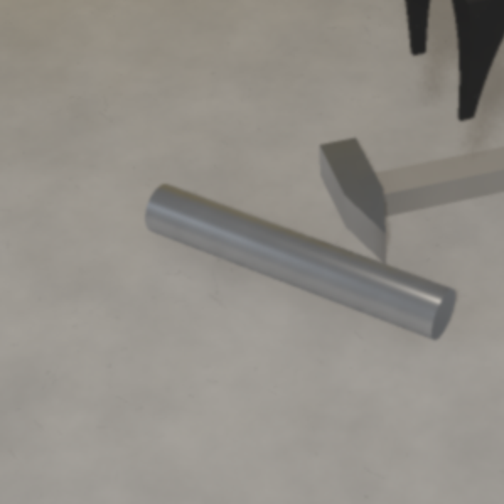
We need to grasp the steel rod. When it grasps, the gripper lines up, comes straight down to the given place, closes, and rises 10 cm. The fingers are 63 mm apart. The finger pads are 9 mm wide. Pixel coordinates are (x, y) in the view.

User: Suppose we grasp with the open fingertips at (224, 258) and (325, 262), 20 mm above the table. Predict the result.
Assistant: A finger hits the steel rod on the way in.
